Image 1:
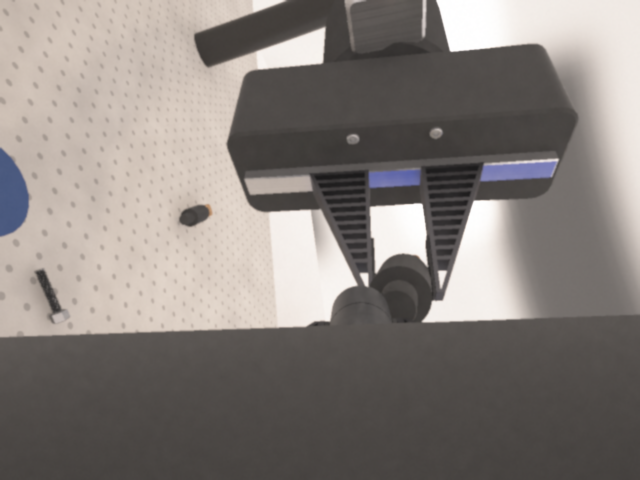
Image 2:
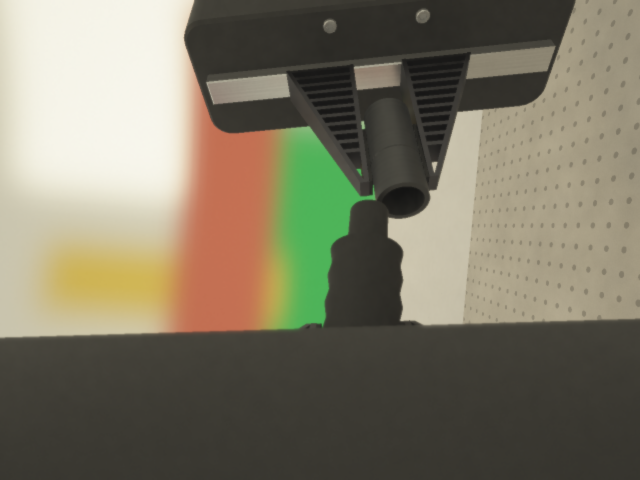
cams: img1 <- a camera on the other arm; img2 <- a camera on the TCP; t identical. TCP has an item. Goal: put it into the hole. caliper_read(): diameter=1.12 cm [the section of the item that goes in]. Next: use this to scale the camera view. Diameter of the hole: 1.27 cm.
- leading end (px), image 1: (396, 309)
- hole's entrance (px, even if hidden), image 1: (360, 313)
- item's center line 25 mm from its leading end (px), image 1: (400, 291)
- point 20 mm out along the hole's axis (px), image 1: (359, 293)
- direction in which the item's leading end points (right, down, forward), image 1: [-0.23, 0.09, -0.97]
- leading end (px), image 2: (369, 210)
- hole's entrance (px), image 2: (403, 201)
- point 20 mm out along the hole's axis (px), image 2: (414, 256)
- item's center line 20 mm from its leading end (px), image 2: (365, 269)
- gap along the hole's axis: 2.4 mm
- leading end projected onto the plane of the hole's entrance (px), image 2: (368, 204)
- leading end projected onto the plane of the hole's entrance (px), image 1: (397, 312)
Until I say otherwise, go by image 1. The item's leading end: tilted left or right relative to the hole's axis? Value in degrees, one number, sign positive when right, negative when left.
-8.1
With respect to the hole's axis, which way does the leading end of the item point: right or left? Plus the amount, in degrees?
left, 8.1°
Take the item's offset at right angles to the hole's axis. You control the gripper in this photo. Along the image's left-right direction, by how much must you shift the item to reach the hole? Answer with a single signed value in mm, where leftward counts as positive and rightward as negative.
+10.2 mm
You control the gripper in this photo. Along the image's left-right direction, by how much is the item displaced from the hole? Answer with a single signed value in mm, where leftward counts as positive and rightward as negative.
-10.2 mm
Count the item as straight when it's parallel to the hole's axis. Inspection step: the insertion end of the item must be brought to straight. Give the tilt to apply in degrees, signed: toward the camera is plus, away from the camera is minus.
-5.1°
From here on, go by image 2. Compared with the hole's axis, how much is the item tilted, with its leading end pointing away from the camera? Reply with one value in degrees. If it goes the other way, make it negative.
-2.9
